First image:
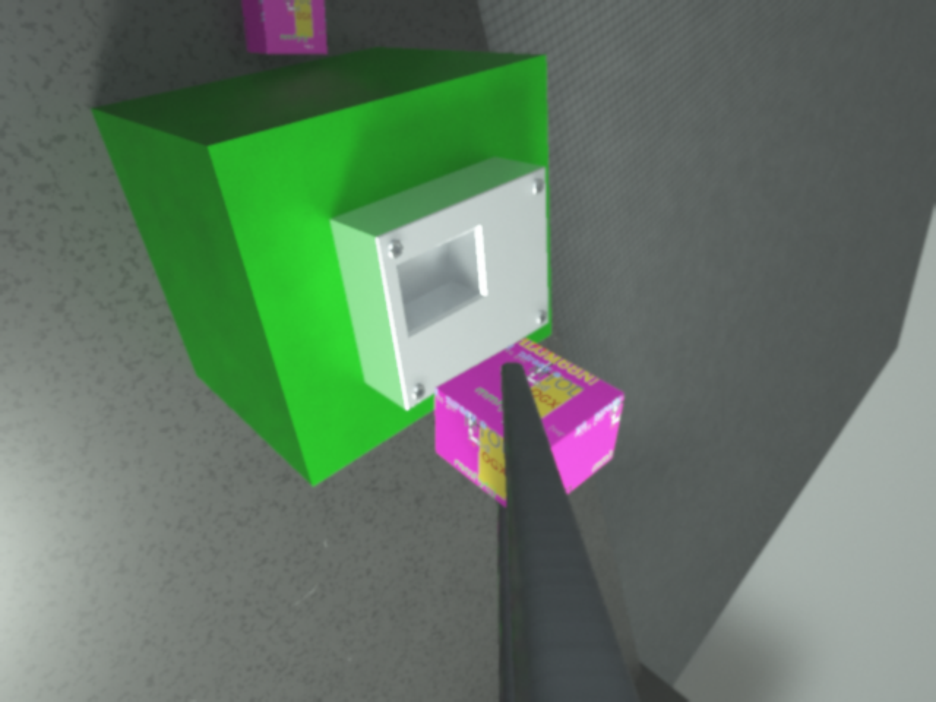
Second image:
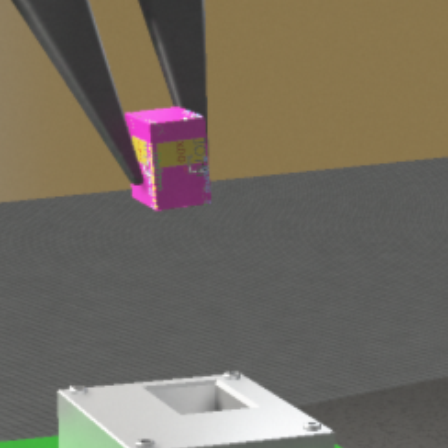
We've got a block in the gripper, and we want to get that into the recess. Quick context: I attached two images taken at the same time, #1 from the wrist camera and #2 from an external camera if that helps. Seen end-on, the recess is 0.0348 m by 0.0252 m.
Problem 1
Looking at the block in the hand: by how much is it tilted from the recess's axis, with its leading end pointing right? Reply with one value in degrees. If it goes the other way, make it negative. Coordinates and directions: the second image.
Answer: 5
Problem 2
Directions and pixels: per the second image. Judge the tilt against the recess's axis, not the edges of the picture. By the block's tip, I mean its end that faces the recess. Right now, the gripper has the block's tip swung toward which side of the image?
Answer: Right
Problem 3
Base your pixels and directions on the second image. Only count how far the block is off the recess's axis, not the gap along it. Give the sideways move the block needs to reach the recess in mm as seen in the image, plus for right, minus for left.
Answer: +9.8 mm
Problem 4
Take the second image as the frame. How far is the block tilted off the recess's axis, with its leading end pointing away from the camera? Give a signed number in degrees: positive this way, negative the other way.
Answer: 2
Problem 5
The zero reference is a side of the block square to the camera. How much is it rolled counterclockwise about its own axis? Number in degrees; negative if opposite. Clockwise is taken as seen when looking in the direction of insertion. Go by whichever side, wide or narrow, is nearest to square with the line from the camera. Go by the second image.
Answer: 17
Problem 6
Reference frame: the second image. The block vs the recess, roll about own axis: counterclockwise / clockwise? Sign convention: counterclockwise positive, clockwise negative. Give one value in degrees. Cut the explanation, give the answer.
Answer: -3
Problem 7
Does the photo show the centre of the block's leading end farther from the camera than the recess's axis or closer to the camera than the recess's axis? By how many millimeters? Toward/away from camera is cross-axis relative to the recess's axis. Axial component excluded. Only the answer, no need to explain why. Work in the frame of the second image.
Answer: 39.3 mm farther
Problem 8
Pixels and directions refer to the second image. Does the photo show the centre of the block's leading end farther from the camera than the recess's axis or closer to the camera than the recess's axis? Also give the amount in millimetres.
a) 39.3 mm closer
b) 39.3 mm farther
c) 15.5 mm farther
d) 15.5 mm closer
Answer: b
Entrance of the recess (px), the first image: [444, 281]
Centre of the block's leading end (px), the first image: [480, 393]
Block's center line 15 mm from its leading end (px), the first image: [526, 424]
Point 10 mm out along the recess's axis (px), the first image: [464, 289]
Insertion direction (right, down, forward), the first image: [-0.67, -0.34, 0.66]
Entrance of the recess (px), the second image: [199, 396]
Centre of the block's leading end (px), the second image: [171, 200]
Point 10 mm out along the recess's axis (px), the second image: [200, 367]
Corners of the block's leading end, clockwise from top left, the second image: [132, 197], [185, 190], [211, 203], [157, 211]
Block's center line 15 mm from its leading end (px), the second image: [167, 157]
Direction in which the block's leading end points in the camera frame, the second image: [0.07, 0.95, 0.31]
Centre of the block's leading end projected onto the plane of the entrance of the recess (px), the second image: [171, 366]
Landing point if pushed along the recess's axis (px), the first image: [344, 316]
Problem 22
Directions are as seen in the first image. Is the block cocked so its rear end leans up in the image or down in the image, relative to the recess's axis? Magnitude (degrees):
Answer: 4° down
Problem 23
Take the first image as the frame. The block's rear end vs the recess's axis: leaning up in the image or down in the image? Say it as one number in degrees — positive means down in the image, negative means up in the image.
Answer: 4
